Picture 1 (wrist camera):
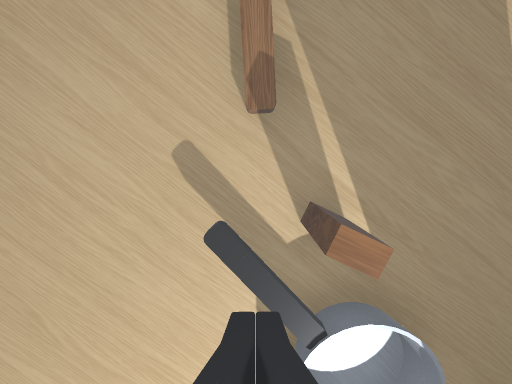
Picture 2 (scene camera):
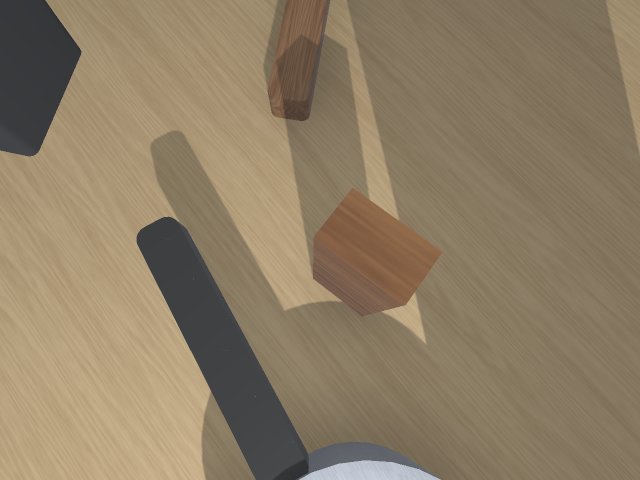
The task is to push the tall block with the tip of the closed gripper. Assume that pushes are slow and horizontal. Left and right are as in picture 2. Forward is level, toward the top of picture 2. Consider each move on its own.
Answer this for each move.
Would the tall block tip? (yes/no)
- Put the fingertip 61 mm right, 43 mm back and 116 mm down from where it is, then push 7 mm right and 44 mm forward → yes
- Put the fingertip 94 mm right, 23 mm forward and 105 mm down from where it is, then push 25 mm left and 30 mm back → yes
